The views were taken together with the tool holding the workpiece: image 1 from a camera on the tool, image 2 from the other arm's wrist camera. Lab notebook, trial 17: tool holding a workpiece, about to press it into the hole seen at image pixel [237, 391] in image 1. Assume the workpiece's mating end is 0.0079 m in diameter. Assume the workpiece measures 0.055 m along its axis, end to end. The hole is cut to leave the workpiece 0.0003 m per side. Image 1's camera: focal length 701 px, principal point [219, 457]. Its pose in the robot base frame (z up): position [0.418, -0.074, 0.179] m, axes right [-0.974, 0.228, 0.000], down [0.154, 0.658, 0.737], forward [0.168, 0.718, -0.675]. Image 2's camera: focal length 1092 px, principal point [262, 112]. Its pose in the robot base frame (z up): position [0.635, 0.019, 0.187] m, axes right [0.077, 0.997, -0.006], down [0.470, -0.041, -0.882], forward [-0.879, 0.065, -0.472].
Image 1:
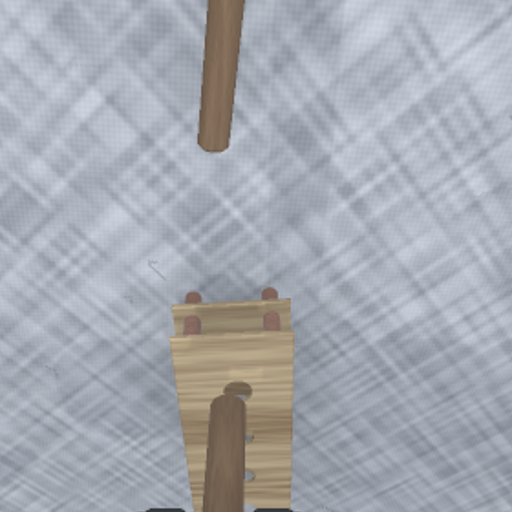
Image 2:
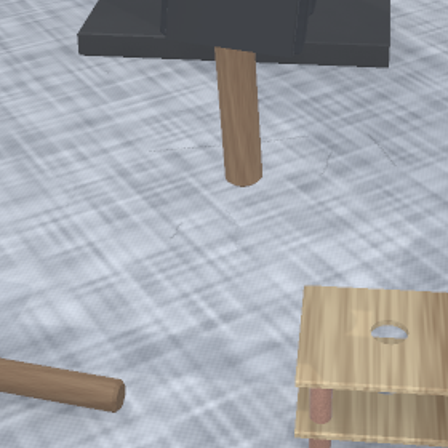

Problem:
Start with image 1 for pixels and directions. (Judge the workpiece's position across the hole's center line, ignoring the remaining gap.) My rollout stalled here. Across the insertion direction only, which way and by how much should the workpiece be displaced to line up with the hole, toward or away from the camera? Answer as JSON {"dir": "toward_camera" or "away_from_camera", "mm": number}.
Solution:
{"dir": "away_from_camera", "mm": 32.2}
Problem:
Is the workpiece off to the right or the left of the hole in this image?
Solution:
The left
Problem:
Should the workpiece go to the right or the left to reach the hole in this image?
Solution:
The right
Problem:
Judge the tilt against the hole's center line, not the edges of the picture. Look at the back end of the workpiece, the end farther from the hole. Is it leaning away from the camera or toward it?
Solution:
Toward it
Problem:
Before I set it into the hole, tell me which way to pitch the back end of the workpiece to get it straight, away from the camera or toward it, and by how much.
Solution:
Away from the camera by 2°
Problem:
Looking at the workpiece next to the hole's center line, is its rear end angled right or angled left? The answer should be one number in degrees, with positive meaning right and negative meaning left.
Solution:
-2
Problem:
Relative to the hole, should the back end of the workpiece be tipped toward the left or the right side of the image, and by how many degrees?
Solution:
Toward the right side, 2 degrees
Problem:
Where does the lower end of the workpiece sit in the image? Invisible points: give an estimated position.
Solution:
[228, 405]
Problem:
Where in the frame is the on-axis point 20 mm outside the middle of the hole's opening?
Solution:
[239, 441]
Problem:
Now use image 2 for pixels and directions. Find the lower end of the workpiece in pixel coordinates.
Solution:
[244, 178]
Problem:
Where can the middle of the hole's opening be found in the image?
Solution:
[389, 332]
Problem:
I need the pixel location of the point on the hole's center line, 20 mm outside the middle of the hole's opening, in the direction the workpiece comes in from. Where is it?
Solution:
[394, 259]
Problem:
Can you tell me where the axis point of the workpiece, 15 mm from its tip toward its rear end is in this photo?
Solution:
[239, 117]
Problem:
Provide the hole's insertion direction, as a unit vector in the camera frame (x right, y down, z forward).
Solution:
[0.01, 0.88, 0.47]
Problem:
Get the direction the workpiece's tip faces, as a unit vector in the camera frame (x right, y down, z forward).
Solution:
[0.05, 0.86, 0.50]
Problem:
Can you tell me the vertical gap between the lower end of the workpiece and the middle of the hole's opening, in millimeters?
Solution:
39.8
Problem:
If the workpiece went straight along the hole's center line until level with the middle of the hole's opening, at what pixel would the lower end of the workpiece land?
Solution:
[246, 328]
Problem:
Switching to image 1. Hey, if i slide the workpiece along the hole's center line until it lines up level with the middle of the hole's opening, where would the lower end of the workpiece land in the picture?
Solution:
[227, 299]
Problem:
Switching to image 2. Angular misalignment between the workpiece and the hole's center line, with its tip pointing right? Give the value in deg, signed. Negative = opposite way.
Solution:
3
